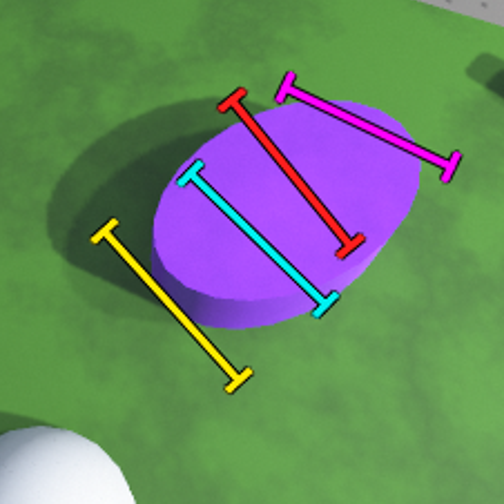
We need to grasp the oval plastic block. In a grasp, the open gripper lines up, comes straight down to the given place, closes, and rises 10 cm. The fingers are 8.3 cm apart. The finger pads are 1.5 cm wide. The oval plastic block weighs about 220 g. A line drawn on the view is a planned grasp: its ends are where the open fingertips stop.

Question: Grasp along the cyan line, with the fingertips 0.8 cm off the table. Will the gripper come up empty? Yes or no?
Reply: No
